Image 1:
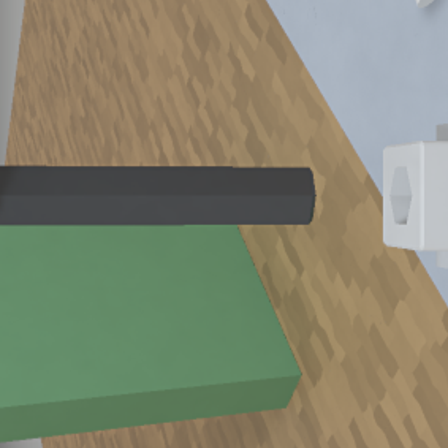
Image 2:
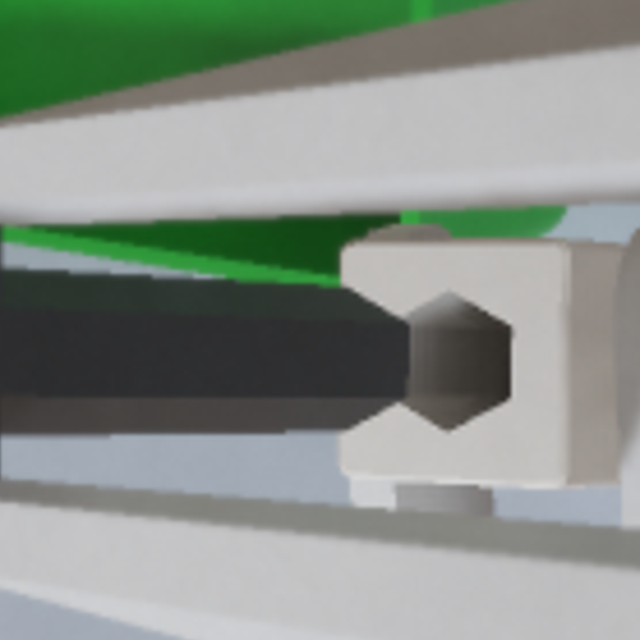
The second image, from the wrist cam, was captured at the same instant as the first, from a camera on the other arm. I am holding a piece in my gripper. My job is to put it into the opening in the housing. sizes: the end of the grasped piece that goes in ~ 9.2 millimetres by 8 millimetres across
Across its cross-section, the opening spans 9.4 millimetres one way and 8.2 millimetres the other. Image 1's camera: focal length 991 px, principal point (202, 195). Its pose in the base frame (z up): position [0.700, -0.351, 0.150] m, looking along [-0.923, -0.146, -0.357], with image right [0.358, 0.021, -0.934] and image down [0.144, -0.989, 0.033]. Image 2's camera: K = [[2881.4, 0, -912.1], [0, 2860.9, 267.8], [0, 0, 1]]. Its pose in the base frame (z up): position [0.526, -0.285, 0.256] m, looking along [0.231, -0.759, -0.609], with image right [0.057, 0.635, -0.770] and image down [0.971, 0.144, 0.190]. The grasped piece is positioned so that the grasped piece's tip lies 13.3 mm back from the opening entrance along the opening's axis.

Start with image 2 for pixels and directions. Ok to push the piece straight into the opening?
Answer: Yes. It's lined up and straight, so push it straight in.
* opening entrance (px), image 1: (400, 195)
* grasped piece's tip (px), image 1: (309, 195)
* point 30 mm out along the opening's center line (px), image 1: (191, 195)
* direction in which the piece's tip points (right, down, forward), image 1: [0.99, 0.00, 0.14]
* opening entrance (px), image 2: (448, 361)
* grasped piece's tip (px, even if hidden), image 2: (350, 359)
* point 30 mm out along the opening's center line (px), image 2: (213, 356)
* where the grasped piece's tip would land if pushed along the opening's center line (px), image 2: (448, 361)
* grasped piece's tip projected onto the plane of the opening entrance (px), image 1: (400, 195)
